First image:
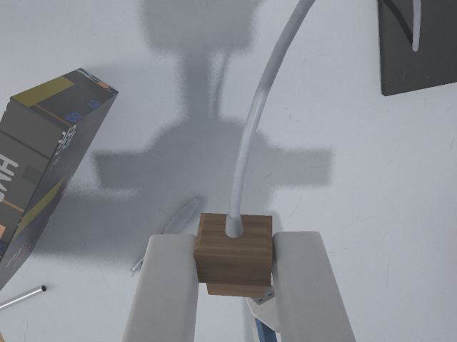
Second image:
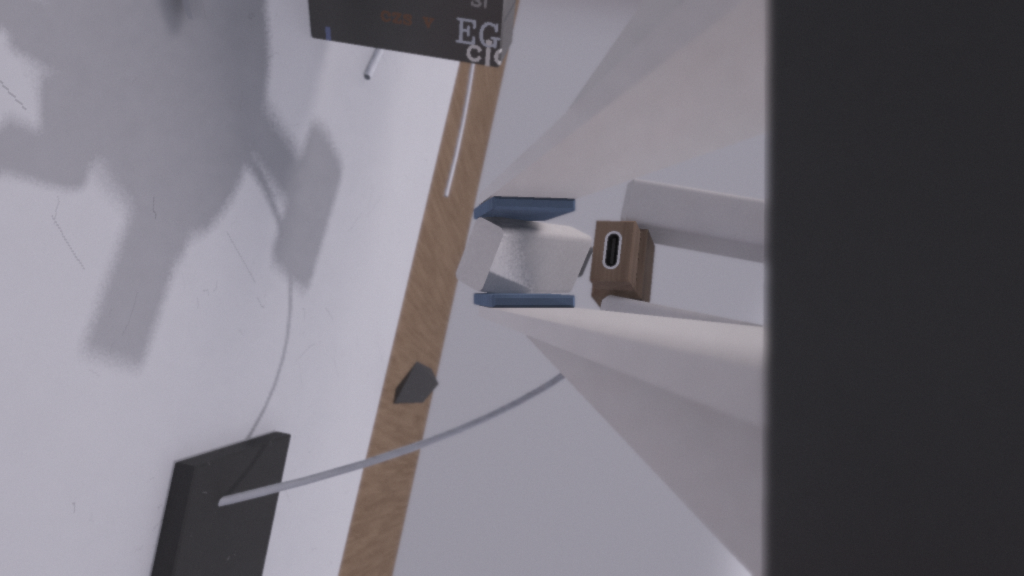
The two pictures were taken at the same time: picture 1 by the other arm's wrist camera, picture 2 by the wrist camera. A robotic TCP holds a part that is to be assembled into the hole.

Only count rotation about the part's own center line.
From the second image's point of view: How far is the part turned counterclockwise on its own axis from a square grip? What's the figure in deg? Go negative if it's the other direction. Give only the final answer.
-25

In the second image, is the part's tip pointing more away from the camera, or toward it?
away

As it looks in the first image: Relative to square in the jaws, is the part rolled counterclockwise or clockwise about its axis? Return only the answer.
counterclockwise
